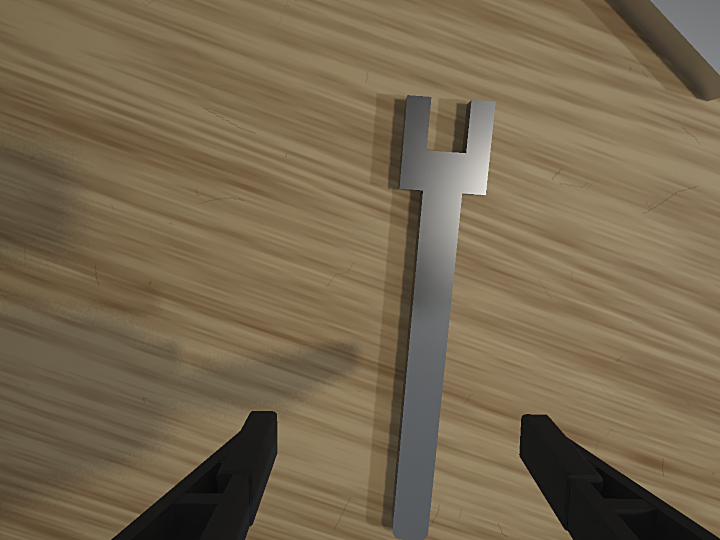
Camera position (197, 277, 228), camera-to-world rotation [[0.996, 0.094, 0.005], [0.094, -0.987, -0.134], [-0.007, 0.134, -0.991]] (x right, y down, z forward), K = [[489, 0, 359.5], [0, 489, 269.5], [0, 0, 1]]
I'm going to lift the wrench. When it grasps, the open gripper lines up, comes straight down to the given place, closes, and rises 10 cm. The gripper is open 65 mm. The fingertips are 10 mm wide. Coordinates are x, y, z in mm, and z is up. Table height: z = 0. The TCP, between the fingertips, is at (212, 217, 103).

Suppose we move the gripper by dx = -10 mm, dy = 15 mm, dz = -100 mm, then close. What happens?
A finger hits the wrench on the way in.

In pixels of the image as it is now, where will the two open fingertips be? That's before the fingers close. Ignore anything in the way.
(295, 302) and (434, 303)

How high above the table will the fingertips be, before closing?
3 mm

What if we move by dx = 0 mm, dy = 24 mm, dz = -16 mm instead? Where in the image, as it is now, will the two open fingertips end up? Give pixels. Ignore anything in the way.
(292, 332) and (514, 334)
